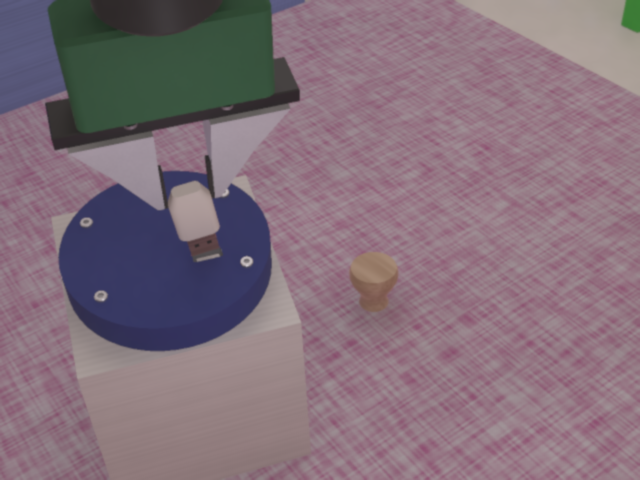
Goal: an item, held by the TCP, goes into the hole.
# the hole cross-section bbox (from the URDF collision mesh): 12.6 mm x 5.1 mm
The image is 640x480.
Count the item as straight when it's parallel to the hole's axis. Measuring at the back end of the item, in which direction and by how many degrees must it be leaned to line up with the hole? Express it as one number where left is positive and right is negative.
-6°
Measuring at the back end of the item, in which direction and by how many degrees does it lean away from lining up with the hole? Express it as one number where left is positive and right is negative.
+6°
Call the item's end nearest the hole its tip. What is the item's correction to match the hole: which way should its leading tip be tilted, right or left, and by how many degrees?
Left, 6 degrees
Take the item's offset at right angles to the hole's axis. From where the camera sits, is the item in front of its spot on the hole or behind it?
behind
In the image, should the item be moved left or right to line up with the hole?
Right
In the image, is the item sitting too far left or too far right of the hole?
Left
